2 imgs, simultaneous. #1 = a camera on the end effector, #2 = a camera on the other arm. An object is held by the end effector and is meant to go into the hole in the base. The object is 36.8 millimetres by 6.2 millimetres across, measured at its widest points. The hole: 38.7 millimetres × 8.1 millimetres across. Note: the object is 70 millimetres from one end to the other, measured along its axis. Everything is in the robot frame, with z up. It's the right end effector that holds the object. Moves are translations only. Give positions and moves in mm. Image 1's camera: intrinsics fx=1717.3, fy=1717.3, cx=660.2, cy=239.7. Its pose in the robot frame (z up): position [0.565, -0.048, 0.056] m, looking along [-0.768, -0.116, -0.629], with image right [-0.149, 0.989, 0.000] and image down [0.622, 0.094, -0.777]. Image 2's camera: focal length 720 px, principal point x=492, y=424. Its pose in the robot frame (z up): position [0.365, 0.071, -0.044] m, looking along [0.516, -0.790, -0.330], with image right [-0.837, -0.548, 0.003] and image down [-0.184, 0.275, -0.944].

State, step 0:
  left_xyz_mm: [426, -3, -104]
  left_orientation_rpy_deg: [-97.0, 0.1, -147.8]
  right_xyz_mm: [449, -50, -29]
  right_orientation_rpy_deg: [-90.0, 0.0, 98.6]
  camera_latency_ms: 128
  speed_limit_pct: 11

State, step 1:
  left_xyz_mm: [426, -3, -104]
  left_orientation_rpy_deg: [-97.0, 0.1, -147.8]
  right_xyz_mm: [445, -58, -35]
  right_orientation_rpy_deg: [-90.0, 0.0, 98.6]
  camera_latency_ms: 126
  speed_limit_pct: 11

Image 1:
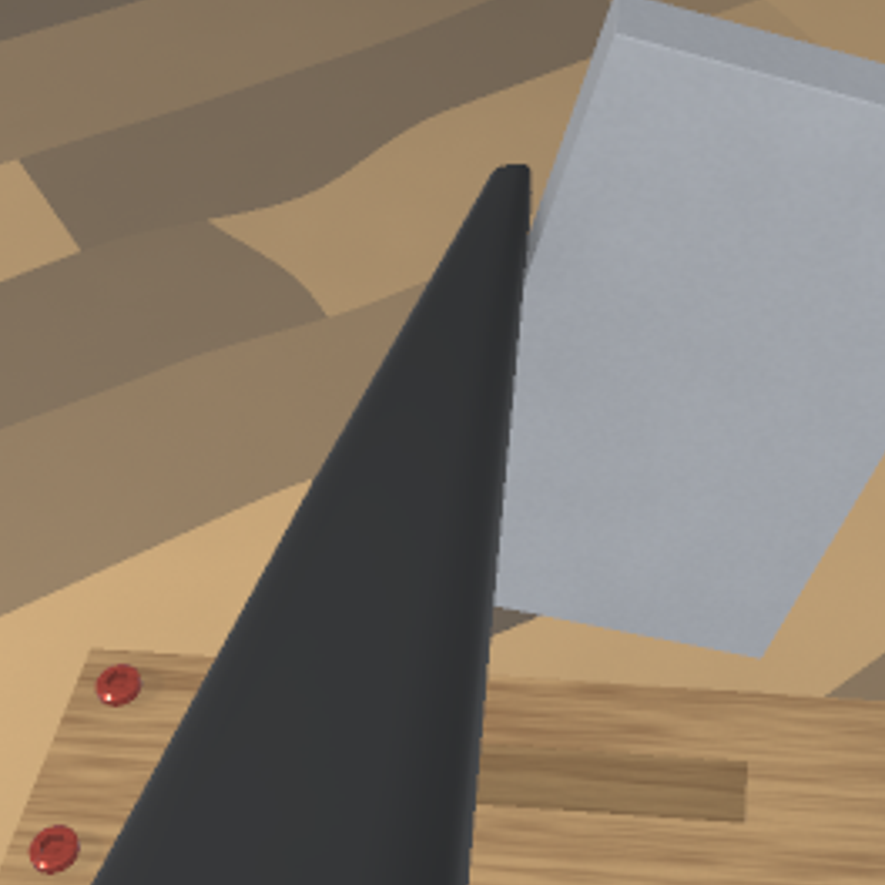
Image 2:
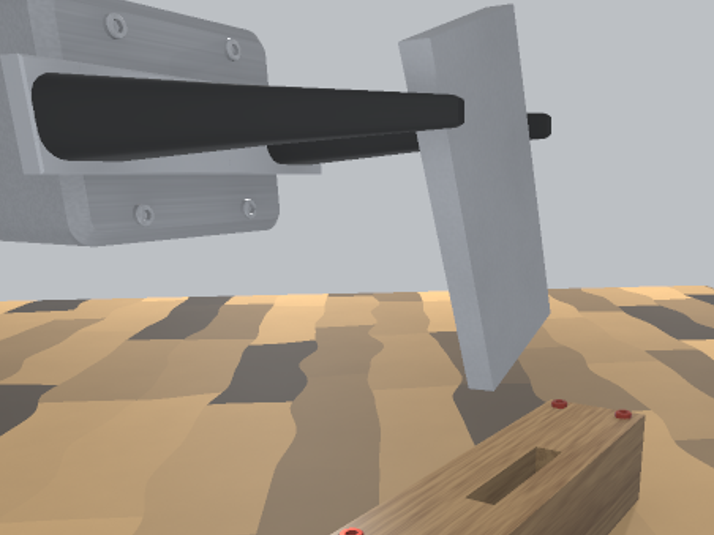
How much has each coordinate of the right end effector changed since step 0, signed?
[-4, -8, -6]
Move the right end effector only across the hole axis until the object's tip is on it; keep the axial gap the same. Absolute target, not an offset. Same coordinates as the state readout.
[445, -60, -35]
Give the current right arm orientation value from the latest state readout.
[-90.0, 0.0, 98.6]
